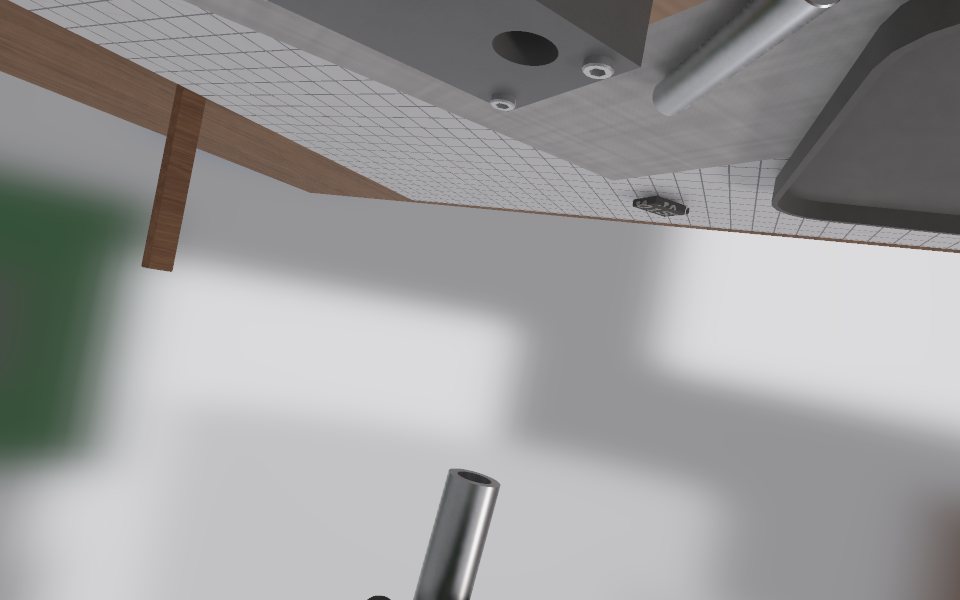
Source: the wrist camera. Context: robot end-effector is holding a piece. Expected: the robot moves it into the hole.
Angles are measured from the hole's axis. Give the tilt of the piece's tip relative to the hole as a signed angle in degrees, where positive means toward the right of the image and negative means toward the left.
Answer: +5.0°

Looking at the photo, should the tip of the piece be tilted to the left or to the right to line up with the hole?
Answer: To the left.

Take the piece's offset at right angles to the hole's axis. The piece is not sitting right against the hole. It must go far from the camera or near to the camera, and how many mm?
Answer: Near to the camera, by 14.3 mm.

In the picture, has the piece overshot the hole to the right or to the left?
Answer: It has overshot to the right.

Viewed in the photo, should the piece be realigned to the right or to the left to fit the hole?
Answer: Left

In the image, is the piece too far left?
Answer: No

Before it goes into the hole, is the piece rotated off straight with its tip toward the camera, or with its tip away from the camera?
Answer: It's rotated with its tip away from the camera.

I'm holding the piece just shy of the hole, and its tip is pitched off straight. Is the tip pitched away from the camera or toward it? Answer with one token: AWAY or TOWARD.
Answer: AWAY

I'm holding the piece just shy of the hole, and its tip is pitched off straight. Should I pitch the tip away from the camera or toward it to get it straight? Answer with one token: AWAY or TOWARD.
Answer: TOWARD
